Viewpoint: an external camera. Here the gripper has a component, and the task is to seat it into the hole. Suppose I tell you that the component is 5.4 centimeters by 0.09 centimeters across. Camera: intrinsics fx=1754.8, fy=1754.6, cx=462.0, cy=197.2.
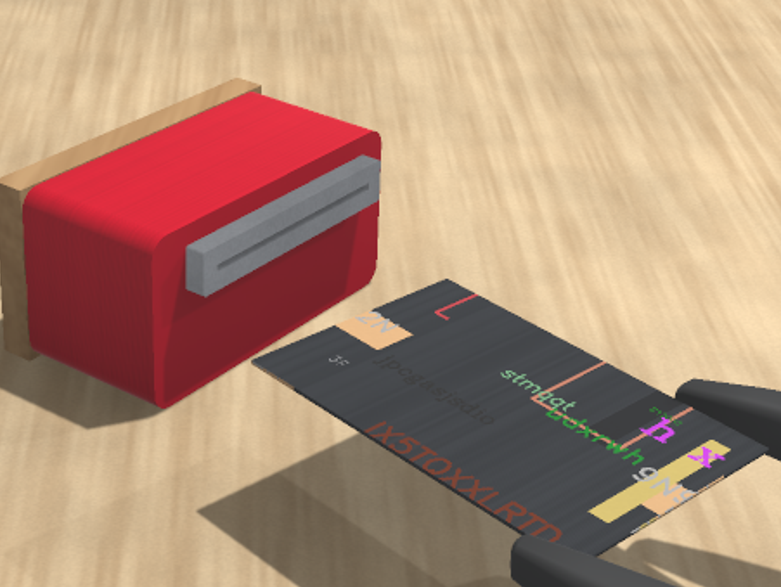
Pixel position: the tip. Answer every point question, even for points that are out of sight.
(353, 318)
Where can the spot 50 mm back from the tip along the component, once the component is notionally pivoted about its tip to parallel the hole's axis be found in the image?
(560, 399)
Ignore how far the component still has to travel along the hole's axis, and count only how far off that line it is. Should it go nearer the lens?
No
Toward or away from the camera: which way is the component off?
Toward the camera
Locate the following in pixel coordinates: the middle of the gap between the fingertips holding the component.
(604, 468)
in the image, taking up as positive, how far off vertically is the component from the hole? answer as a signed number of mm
-15 mm
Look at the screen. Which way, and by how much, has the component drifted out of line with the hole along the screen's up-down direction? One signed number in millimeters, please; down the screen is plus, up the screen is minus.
+15 mm
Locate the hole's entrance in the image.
(297, 224)
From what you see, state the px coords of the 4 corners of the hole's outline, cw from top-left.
(219, 263), (367, 183), (367, 190), (219, 270)
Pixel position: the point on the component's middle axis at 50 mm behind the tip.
(529, 420)
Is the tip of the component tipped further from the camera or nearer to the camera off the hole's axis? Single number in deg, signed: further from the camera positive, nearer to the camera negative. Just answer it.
9
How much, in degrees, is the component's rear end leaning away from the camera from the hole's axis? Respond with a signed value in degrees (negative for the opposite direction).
-9
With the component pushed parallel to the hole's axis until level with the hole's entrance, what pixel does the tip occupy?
(222, 267)
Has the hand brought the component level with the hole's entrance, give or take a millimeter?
no
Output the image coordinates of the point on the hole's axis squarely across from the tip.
(424, 271)
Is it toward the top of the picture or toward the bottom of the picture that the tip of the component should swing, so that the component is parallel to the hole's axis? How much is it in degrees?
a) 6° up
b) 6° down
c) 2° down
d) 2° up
b
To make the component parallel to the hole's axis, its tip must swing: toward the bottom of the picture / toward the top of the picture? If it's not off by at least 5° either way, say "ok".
down
